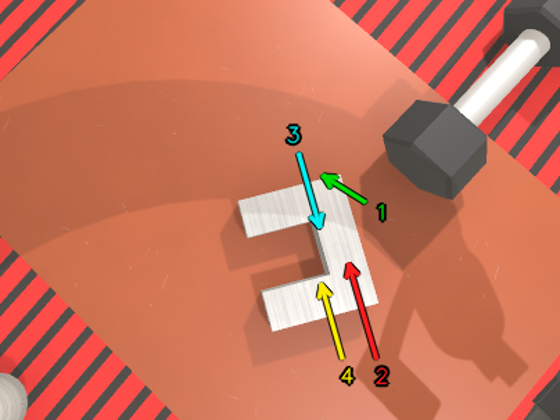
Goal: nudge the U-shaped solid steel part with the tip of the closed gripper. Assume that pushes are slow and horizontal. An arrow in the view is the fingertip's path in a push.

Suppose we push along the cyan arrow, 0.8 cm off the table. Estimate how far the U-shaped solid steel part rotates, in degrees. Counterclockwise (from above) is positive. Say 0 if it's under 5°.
-8
